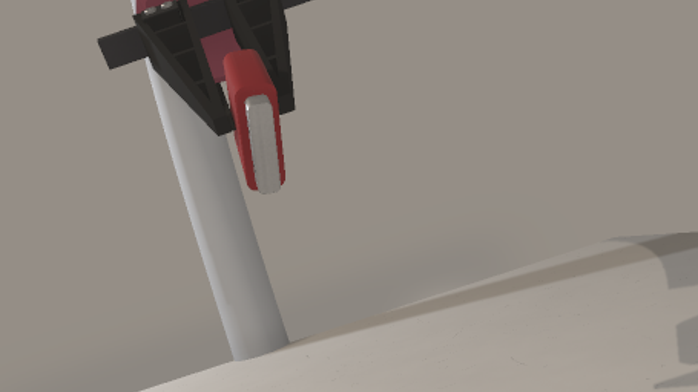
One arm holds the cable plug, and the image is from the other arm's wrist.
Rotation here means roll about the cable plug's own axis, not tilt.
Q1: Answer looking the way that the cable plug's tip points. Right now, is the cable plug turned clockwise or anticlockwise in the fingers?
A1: Anticlockwise
